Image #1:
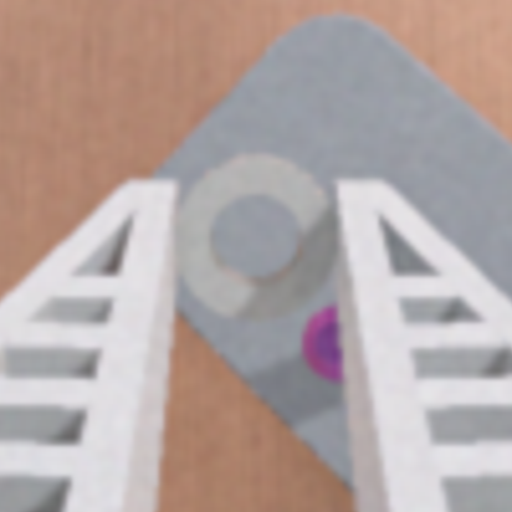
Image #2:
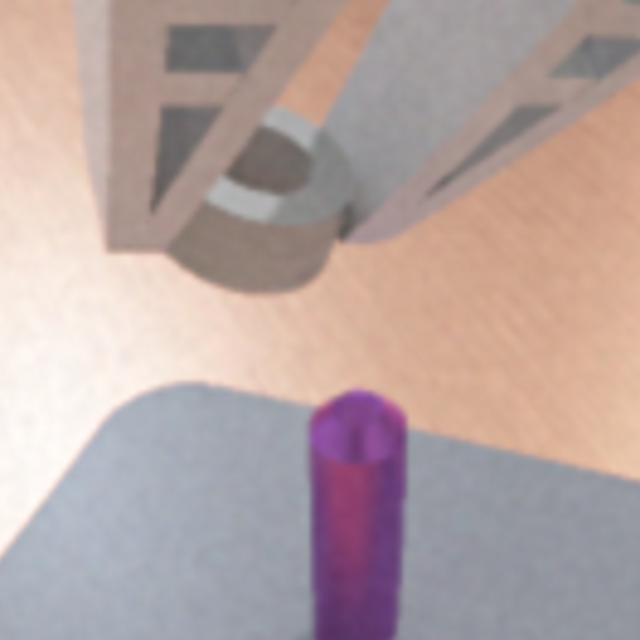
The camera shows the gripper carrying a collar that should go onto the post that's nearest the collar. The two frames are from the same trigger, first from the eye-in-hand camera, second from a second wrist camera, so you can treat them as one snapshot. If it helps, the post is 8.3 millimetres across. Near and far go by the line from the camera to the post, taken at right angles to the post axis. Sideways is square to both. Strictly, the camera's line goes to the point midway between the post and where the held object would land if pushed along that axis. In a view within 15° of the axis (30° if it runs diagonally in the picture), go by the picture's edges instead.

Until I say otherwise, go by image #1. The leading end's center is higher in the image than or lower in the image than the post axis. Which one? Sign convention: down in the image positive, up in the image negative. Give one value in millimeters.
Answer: -10.8

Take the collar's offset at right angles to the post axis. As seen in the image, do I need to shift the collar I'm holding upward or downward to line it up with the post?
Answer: downward

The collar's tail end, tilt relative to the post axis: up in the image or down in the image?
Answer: Down

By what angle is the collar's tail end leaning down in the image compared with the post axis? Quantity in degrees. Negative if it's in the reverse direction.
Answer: 12

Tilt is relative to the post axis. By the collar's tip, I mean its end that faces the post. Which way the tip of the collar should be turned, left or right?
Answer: It should be turned to the right.

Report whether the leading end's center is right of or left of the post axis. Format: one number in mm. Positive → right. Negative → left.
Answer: -5.0
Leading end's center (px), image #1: [256, 232]
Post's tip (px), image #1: [334, 342]
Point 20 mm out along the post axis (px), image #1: [282, 340]
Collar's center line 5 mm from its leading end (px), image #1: [256, 238]
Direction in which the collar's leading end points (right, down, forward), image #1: [0.00, 0.07, 1.00]
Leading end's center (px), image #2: [237, 229]
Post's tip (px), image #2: [357, 408]
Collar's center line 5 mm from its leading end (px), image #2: [252, 179]
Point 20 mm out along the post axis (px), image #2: [346, 187]
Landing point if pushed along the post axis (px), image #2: [250, 348]
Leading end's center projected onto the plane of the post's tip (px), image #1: [288, 243]

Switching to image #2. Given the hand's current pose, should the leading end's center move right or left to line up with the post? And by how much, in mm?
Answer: 8.6 mm right

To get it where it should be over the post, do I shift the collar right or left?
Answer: right

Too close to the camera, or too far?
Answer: Too far.

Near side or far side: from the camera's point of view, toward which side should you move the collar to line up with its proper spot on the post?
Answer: Near side
